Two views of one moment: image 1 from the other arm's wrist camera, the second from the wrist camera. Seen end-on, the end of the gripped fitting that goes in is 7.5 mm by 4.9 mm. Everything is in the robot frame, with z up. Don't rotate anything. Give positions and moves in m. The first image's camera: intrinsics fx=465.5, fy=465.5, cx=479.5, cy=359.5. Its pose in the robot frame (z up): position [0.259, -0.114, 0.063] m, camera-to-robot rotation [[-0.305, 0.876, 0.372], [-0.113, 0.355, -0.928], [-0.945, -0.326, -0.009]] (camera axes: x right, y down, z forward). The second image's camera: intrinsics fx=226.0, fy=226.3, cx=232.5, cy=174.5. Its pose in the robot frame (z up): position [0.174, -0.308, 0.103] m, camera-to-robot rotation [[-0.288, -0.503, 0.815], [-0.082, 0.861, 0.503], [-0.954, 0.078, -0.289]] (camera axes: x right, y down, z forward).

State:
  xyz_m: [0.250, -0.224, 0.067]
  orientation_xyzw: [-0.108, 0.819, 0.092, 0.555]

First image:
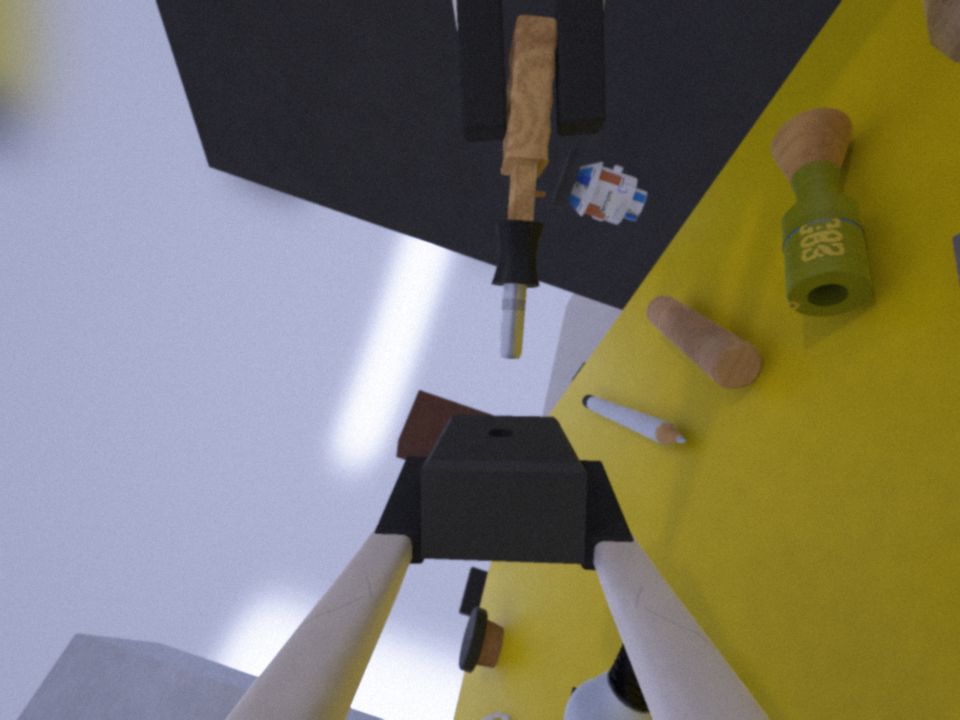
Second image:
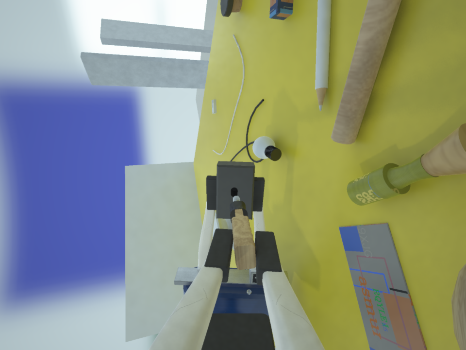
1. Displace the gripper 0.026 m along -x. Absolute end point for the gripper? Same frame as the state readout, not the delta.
[0.224, -0.224, 0.067]
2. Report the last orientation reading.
[-0.108, 0.819, 0.092, 0.555]
